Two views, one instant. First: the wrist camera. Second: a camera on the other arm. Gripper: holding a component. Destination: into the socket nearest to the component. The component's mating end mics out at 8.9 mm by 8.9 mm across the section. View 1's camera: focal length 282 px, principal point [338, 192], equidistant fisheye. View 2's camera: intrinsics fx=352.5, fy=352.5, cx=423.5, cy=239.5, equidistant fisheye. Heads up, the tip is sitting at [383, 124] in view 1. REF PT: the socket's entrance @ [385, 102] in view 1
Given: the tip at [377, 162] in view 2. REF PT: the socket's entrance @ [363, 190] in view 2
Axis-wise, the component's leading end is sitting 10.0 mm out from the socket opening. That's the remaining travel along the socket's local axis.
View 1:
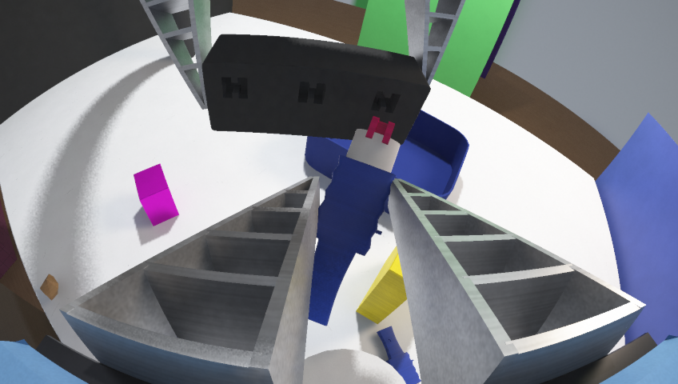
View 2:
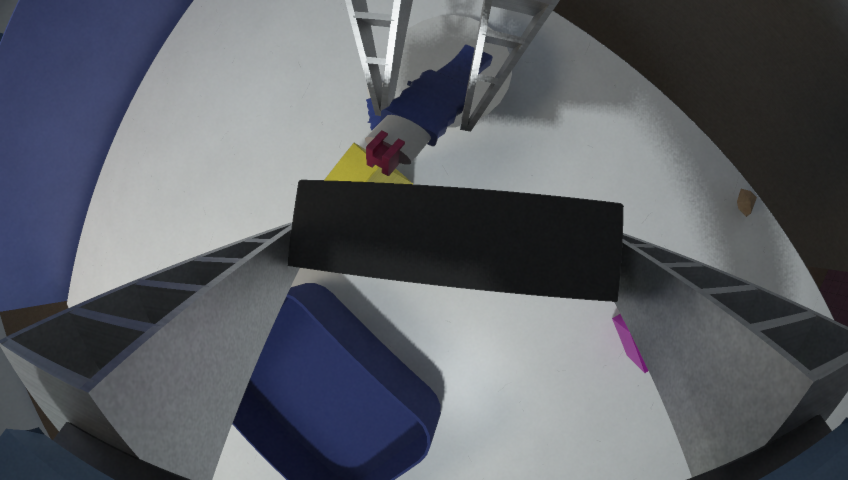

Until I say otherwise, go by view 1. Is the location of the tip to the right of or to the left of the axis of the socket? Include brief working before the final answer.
Tip at [383, 124], socket at [385, 102]
Gap along the axis ≈ 10.0 mm
Pushed straight in, it lands at [378, 108]
Its miss has a component of 7.9 px to the left
Scale that way ≈ 2.4 px/mm
Offset = 7.9 / 2.4 = 3.3 mm
Answer: Left
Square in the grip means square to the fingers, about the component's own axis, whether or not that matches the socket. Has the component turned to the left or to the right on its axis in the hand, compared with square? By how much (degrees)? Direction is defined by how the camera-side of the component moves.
3 degrees left
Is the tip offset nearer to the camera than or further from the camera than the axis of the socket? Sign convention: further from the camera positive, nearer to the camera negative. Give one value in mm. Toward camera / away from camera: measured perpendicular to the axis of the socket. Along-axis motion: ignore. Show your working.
View 1: tip at [383, 124], socket at [385, 102]
View 2: tip at [377, 162], socket at [363, 190]
Let g be the gap along the axis, d the offset away from view 1's camera, and s the offset to the right in view 1
s ≈ -3.3 mm
In view 1 it looks 8.1 mm out along the axis: 0.64 g + 0.77 d + 0.02 s = 8.1
In view 2 it looks 9.3 mm out along the axis: 0.98 g - 0.19 d + 0.03 s = 9.3
Solving: g = 10.0 mm, d = 2.3 mm
Answer: 2.3
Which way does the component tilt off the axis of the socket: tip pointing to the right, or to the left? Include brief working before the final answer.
Tip at [383, 124]
50 mm back along its center line: [337, 246]
If it were straight, that would be at [409, 242]
The difference has a component of 78.0 px to the left
At about 3.05 px/mm, that's 78.0 / 3.05 = 25.6 mm
Its tail end leans asin(25.6 / 50) = 31° that way, so its tip points to the right
Answer: Right
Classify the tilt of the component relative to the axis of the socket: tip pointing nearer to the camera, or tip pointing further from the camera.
Nearer
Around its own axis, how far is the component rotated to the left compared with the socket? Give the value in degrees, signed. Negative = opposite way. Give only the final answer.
10
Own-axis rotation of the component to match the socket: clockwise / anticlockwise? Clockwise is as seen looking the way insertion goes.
Clockwise
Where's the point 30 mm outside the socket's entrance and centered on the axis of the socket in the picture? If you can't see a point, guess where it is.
[400, 157]
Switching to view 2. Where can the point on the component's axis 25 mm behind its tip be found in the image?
[417, 117]
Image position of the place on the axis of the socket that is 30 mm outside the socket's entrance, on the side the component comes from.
[377, 100]
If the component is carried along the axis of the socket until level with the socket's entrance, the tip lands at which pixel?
[372, 193]
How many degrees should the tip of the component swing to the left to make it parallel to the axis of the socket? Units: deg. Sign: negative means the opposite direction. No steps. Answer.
-28
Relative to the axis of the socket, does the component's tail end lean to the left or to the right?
Right
